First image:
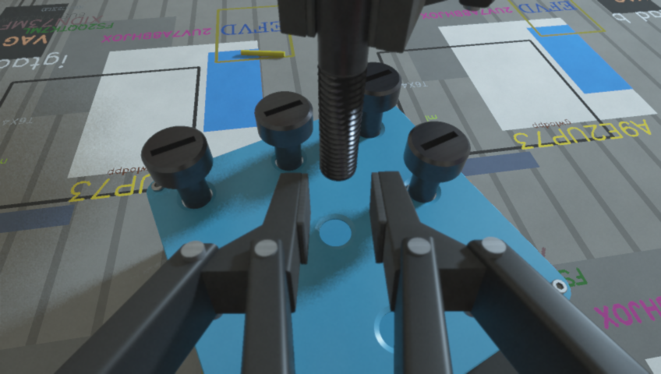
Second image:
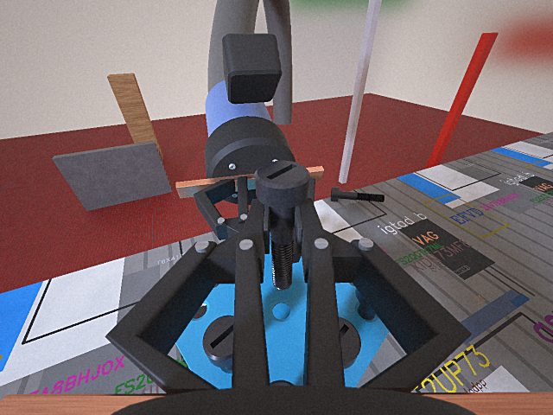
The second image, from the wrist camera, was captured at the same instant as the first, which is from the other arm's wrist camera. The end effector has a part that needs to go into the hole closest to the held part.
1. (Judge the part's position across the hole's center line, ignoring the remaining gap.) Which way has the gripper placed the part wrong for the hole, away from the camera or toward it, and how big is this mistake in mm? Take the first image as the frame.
Away from the camera, 2 mm.
